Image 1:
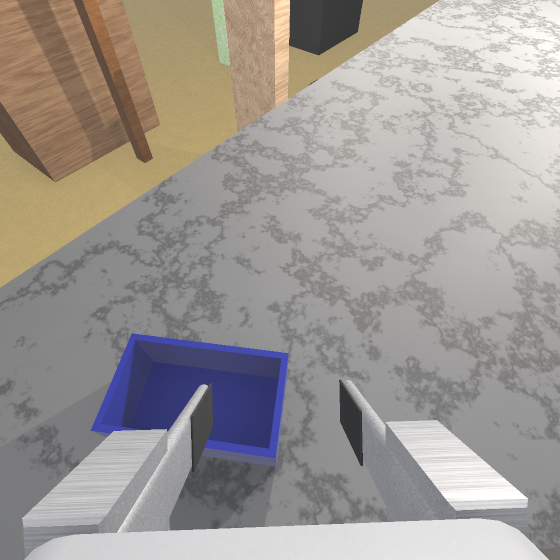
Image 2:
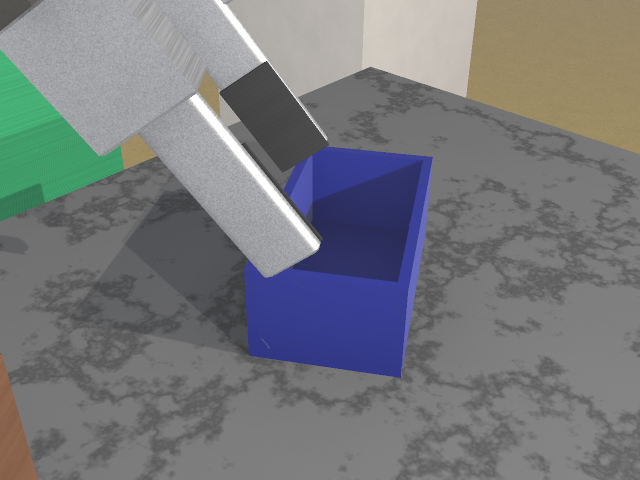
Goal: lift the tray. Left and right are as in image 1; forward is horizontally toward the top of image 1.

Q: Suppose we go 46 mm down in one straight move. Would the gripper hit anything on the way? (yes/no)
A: yes
